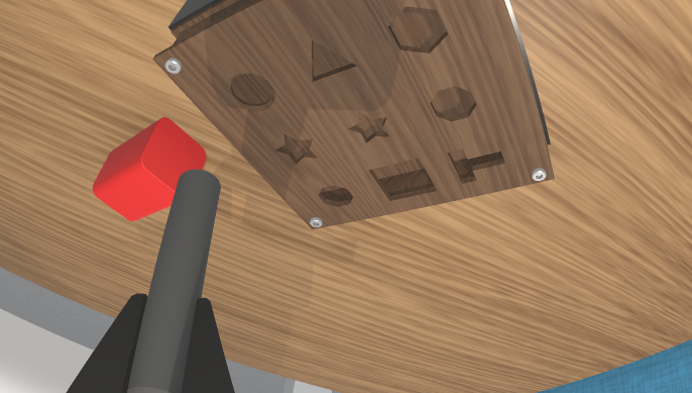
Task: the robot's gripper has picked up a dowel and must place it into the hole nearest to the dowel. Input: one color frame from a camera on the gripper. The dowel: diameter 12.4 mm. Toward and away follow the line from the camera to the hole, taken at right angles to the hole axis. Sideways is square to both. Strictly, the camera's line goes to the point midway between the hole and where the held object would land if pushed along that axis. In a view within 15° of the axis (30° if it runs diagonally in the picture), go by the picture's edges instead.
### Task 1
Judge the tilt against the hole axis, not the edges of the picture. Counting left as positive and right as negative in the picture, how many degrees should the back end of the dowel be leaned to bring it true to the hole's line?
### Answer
6°

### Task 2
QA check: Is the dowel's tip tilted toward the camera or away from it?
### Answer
The tip is tilted 10° away from the camera.

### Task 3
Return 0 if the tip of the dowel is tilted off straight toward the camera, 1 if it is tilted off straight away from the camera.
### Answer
1

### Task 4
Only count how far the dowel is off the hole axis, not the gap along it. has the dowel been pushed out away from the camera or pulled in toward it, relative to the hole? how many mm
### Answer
pushed out away from the camera, 3.9 mm

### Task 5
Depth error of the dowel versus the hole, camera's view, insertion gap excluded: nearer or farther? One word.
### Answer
farther
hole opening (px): (250, 92)
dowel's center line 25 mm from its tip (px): (184, 252)
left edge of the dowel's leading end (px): (183, 177)
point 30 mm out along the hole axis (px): (224, 160)
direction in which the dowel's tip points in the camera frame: [0.01, -0.70, 0.71]
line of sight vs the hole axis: 44°
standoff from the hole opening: 37.5 mm
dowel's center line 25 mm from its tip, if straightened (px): (172, 257)
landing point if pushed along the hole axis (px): (234, 95)
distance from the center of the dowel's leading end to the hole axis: 5.9 mm
